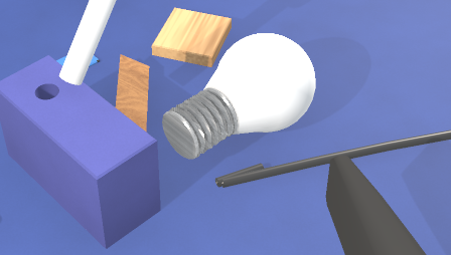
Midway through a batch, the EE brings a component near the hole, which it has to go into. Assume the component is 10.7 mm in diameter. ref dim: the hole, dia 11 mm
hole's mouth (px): [47, 91]
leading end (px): [70, 79]
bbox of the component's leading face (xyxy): [59, 73, 81, 85]
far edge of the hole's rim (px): [45, 83]
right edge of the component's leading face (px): [81, 83]
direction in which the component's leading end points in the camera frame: [-0.39, 0.87, 0.29]
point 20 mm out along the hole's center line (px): [40, 57]
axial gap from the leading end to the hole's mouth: 5.1 mm
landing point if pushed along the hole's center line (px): [71, 88]
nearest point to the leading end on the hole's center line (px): [45, 83]

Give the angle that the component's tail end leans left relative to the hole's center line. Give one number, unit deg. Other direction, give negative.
-29

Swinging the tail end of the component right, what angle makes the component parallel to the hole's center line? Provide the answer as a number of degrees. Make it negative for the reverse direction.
-29

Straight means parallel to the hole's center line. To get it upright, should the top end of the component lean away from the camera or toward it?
toward
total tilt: 35°
